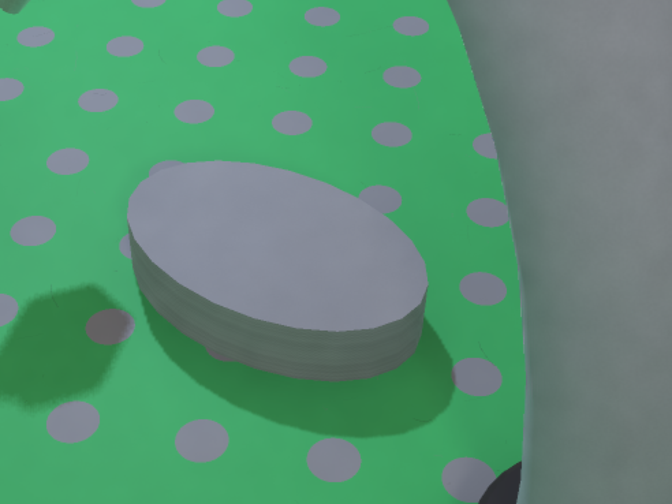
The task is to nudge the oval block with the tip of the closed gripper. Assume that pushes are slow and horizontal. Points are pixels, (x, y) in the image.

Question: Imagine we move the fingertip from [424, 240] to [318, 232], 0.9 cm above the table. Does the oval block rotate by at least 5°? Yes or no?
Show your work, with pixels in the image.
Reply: In the image, it goes mostly left.
The center of mass is at [273, 265]. Projected to the push's height, it's at [273, 275].
The push's line passes above the center of mass.
Pushing left, above the center of mass, turns it counterclockwise.
Answer: Yes
